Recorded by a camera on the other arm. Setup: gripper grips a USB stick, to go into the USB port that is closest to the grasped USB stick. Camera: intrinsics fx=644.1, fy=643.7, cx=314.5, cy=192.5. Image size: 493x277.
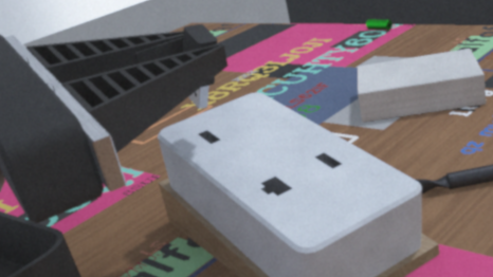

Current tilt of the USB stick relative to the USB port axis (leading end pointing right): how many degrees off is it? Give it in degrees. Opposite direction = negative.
-12.8
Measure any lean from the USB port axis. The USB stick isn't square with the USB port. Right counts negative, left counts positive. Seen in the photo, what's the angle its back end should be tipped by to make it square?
12.8°
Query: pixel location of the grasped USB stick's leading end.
[196, 101]
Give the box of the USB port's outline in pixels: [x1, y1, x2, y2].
[197, 130, 221, 144]
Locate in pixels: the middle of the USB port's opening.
[209, 136]
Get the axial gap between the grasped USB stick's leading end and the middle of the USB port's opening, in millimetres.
16.6 mm
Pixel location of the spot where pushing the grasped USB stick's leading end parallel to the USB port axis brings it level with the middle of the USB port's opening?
[203, 133]
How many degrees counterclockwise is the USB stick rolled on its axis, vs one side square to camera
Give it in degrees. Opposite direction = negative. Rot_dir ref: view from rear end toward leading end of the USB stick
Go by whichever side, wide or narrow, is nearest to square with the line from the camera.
29.0
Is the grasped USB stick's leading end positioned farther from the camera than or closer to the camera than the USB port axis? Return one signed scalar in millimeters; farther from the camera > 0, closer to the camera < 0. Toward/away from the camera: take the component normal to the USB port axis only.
4.4
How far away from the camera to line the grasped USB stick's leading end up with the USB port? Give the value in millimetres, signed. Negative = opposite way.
-4.4
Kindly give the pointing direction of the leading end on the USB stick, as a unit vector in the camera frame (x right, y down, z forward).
[-0.17, 0.74, 0.65]
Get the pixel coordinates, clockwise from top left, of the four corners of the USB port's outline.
[197, 134], [207, 130], [221, 139], [211, 144]
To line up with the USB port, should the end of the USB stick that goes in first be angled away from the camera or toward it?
toward
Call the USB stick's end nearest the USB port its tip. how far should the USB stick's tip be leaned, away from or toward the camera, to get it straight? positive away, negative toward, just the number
-9.5°
